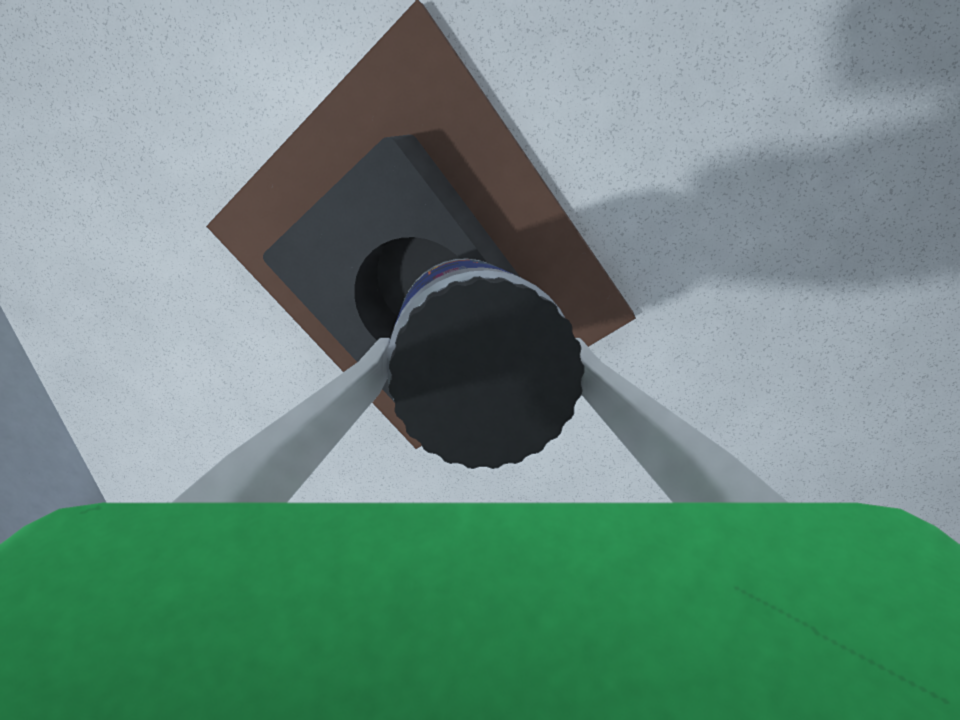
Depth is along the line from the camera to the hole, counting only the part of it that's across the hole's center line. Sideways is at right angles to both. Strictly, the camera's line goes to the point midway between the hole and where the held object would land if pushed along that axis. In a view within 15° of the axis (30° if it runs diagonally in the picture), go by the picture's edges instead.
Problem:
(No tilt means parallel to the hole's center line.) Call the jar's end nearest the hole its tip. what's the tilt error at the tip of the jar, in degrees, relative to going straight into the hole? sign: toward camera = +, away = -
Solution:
-18°

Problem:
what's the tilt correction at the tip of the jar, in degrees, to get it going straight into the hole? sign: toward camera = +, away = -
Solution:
+18°

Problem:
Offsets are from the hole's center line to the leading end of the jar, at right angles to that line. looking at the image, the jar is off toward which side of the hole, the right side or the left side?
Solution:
the right side

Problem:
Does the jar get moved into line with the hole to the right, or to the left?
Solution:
left

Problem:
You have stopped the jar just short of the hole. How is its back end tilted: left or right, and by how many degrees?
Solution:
Right, 6°

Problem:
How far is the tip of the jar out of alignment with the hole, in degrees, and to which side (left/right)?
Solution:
6 degrees, left

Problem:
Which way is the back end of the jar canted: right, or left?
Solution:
It's canted right.
